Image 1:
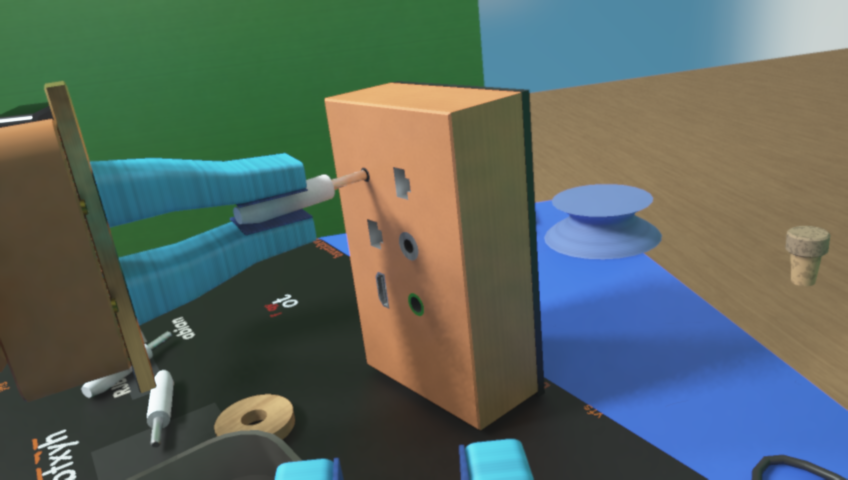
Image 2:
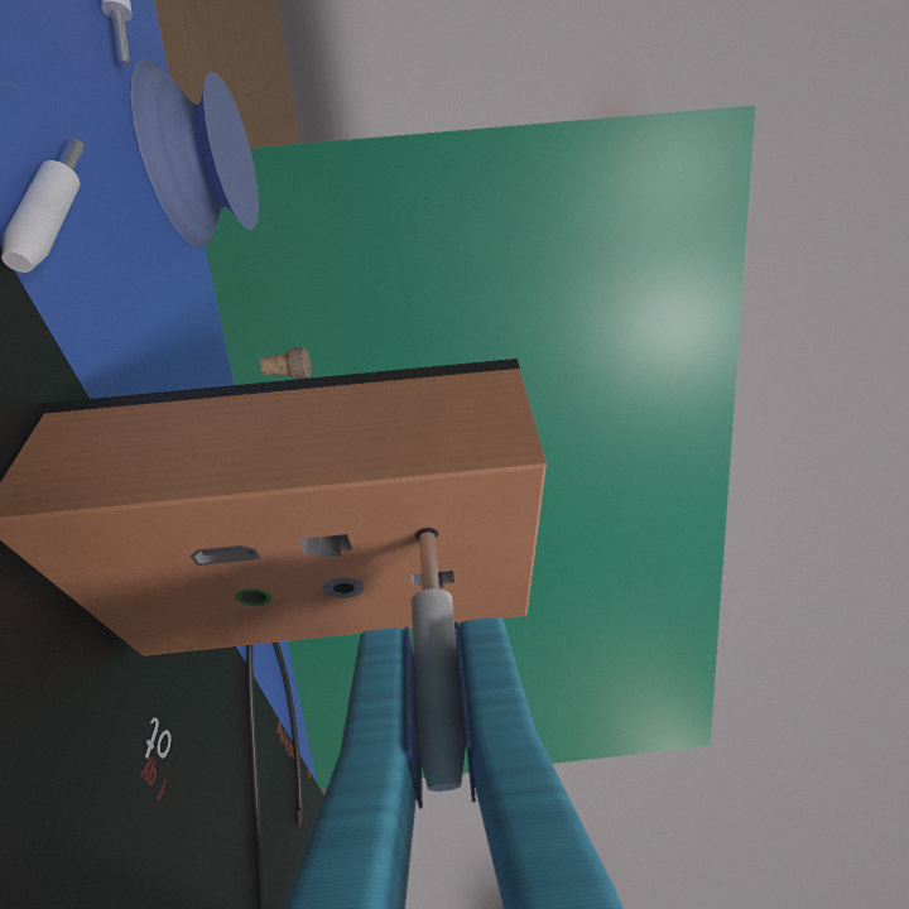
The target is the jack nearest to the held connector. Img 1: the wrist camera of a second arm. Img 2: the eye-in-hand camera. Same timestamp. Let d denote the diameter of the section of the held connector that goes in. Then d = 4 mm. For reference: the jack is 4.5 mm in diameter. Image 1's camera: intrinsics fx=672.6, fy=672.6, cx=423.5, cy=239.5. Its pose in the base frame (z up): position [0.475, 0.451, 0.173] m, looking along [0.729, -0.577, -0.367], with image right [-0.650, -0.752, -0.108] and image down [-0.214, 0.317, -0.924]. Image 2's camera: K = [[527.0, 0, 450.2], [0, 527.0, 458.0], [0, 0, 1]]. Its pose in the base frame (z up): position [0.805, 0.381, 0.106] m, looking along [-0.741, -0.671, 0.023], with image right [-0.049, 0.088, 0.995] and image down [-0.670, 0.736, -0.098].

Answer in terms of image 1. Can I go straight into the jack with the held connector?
Yes. It's lined up and straight, so guide it straight in.
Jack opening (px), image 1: (365, 174)
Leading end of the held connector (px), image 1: (364, 174)
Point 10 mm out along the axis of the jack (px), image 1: (344, 181)
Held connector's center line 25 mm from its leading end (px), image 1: (311, 191)
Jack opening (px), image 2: (426, 534)
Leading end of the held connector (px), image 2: (427, 534)
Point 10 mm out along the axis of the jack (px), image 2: (428, 568)
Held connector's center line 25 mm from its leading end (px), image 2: (433, 627)
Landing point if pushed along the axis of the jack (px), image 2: (427, 534)
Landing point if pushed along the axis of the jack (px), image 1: (365, 174)
